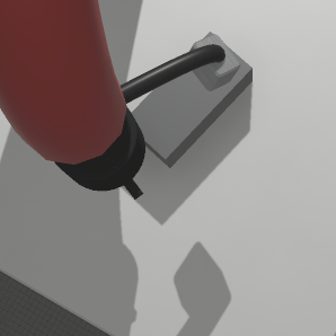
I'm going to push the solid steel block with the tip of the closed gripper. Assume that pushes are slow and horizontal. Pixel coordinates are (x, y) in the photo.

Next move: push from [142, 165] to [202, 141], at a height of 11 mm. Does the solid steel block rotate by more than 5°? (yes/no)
yes

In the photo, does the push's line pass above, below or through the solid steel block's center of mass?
Below it

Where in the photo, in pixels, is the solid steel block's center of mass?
[190, 100]

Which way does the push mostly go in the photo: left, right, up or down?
right
